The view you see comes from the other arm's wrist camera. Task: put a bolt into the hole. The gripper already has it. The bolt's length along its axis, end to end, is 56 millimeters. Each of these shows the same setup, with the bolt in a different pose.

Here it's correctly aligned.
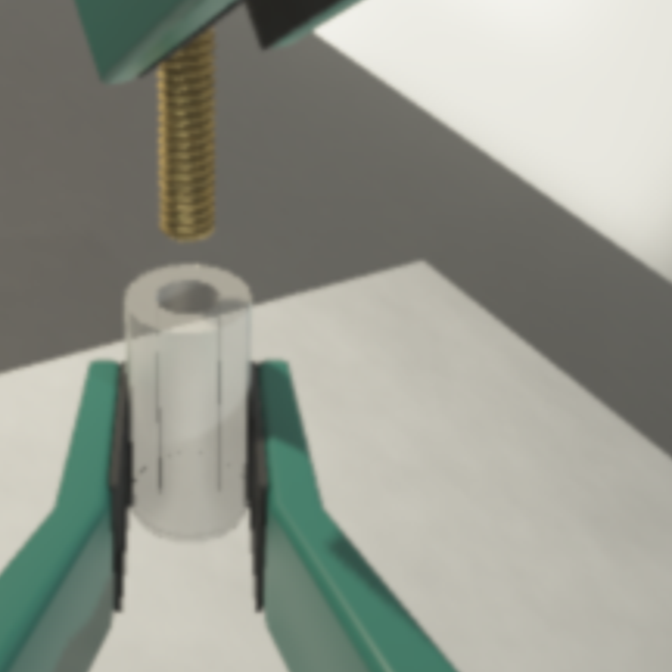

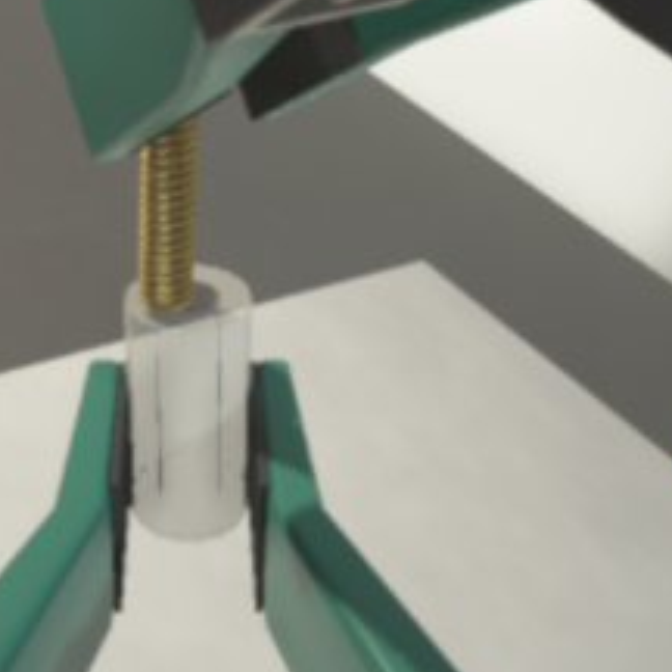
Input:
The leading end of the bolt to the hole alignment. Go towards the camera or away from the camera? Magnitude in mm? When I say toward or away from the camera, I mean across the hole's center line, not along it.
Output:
2.7 mm away

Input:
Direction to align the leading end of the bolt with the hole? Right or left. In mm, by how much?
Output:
3.2 mm right

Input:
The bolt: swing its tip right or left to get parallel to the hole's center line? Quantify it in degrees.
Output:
2° right
